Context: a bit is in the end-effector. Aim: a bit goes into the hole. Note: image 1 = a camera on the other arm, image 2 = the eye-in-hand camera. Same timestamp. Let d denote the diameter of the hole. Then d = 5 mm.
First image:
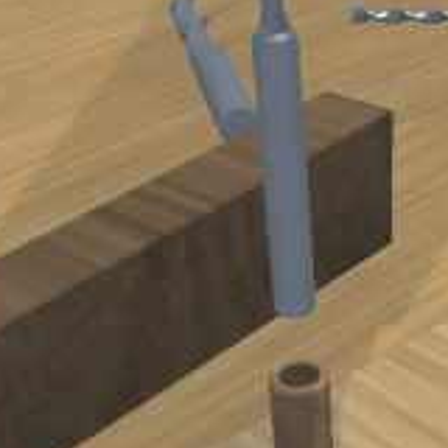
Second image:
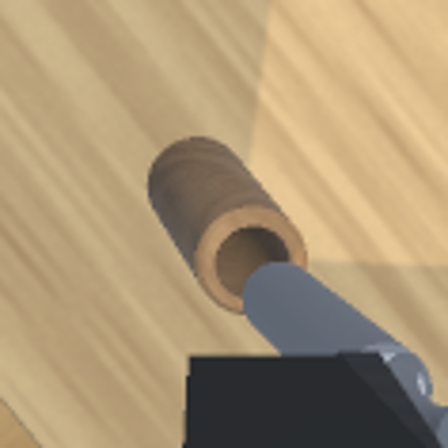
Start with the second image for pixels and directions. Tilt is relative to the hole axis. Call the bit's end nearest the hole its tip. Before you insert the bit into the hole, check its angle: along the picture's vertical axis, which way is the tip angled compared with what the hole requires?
Down

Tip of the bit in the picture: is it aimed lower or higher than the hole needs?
lower
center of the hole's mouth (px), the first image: (299, 375)
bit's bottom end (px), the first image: (295, 310)
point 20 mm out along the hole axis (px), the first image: (290, 223)
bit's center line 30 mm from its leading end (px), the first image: (274, 36)
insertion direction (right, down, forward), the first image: [0.07, 0.75, 0.66]
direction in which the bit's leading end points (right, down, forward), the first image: [0.09, 0.82, 0.56]
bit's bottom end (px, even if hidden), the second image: (278, 297)
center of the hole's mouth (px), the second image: (252, 263)
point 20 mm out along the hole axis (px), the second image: (316, 351)
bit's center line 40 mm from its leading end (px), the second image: (432, 431)
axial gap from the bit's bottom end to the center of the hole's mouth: 9 mm
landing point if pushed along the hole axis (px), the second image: (252, 261)
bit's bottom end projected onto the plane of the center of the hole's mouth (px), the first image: (299, 374)
